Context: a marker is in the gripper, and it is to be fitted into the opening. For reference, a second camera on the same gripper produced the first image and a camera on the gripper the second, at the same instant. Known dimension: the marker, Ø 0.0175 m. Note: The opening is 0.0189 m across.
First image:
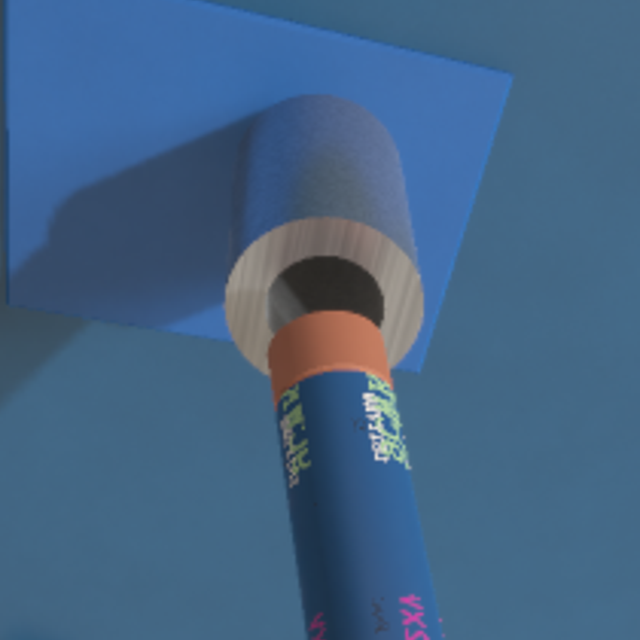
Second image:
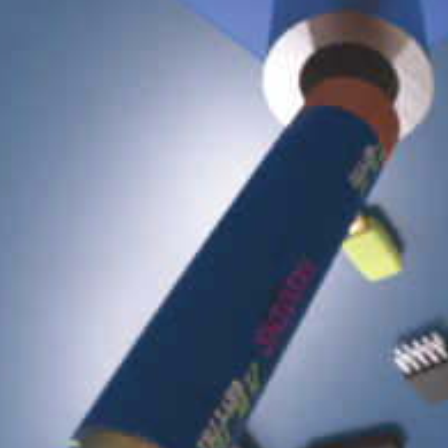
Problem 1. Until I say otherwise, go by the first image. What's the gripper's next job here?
Tilt the marker's tail end 5° left and 17° to the near side, pivoting on its leading end. Move the marker 0.8 mm to the far side. Then slide it straight in.
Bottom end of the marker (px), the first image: (324, 345)
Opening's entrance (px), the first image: (325, 309)
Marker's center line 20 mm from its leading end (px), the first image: (343, 456)
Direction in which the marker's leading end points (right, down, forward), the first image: [-0.16, -0.88, 0.45]
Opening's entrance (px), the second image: (348, 84)
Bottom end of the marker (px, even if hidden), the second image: (353, 117)
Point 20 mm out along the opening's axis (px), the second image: (348, 146)
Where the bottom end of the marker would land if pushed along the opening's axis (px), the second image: (353, 85)
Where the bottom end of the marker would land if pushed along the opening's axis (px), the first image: (322, 305)

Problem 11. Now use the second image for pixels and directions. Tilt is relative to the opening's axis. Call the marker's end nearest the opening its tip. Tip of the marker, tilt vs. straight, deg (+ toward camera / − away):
-4°

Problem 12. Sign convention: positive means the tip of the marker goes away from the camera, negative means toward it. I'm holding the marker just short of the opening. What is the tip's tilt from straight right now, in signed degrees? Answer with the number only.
4
